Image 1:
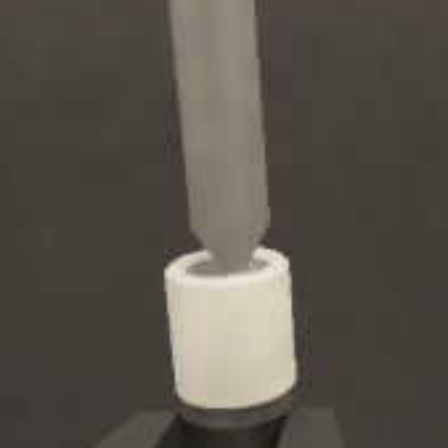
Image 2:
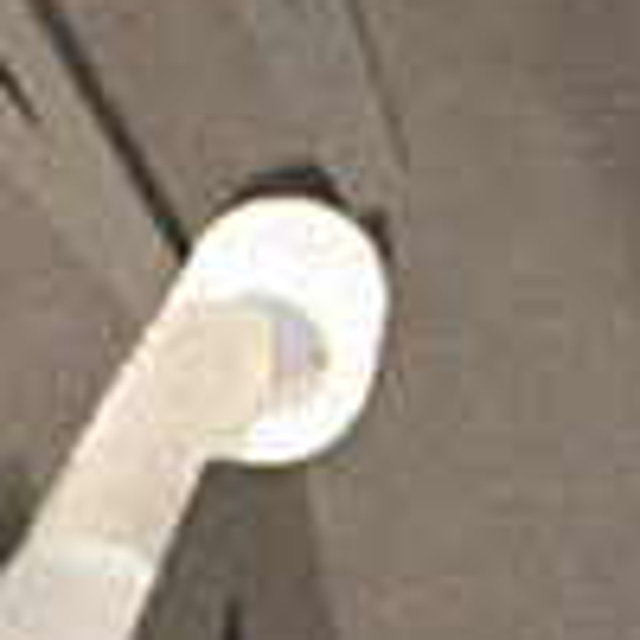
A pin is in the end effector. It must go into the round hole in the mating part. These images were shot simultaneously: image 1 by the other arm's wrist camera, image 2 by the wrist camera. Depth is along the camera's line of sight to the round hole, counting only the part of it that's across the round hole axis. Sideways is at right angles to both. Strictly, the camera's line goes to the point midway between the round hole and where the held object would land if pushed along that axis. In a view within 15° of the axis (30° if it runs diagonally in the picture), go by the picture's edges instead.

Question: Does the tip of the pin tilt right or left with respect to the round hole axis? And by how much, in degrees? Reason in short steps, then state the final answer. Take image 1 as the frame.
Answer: Tip at (234, 268)
20 mm back along its center line: (214, 32)
If it were straight, that would be at (215, 32)
The difference has a component of 0.8 px left
At about 12.65 px/mm, that's 0.8 / 12.65 = 0.1 mm
Its tail end leans asin(0.1 / 20) = 0° that way
So: 0°
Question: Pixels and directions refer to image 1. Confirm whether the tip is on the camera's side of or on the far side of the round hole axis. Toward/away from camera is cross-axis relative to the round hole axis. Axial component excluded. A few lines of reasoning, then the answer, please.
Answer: Image 1: tip at (234, 268), round hole at (227, 262)
Image 2: tip at (221, 333), round hole at (260, 360)
Let g be the gap along the axis, d the offset away from image 1's camera, and s the offset to the right in image 1
s ≈ 0.6 mm
In image 1 it looks -0.5 mm out along the axis: 0.96 g + 0.28 d = -0.5
In image 2 it looks -2.4 mm across the axis (right is positive): 0.87 d - 0.5 s = -2.4
Solving: g = 0.2 mm, d = -2.4 mm
So: camera's side
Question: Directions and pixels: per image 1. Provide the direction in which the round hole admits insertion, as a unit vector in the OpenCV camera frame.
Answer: [0.03, 0.97, 0.25]
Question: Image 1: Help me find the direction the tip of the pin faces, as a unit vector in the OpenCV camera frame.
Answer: [0.03, 0.97, 0.26]
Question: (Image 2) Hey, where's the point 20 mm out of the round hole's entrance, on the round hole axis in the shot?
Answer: (199, 515)
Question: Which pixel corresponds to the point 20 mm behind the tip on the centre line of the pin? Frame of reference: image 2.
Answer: (151, 480)
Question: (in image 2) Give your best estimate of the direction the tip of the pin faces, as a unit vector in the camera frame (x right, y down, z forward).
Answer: [0.00, -0.17, 0.98]
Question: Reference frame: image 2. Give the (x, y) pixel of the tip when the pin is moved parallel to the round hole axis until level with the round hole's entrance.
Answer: (221, 332)
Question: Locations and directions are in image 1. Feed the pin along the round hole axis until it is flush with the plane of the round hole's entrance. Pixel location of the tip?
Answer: (234, 269)
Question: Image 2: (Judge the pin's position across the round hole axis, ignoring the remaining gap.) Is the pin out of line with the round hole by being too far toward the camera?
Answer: Yes
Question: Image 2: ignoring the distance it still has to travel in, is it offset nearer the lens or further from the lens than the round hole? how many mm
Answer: nearer the lens, 0.6 mm
